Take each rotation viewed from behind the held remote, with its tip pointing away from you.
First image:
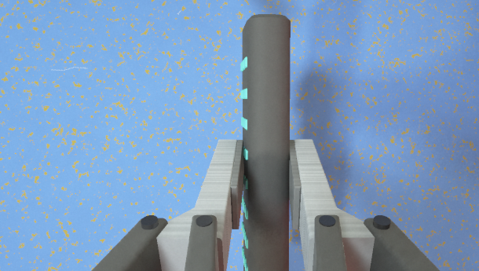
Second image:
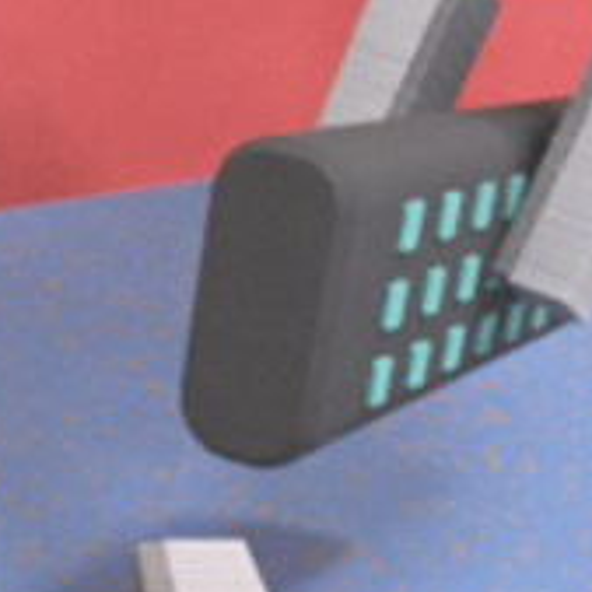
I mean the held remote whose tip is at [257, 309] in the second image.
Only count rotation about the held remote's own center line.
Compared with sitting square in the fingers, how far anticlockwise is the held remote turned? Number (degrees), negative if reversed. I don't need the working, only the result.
-8

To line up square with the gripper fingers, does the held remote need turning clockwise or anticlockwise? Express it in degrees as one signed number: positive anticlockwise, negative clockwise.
+8
